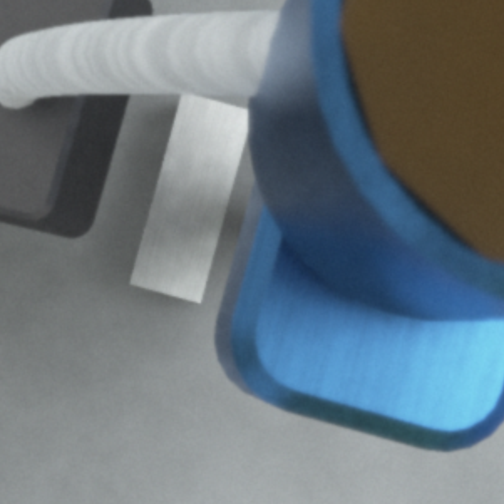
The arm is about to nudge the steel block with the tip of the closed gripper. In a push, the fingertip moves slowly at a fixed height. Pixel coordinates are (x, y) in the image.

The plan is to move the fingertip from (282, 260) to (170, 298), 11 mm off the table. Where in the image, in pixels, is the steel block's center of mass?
(189, 200)

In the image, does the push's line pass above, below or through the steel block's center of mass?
Below it

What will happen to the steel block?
It slides, and turns clockwise by about 20° (seen from above).
